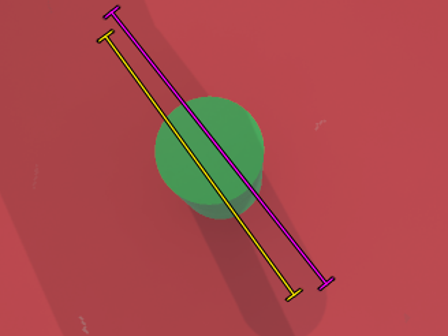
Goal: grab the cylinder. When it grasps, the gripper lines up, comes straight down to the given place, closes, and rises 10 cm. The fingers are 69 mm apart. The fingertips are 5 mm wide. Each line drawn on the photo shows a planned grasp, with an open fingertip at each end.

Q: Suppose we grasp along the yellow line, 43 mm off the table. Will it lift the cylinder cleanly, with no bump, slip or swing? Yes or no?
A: Yes
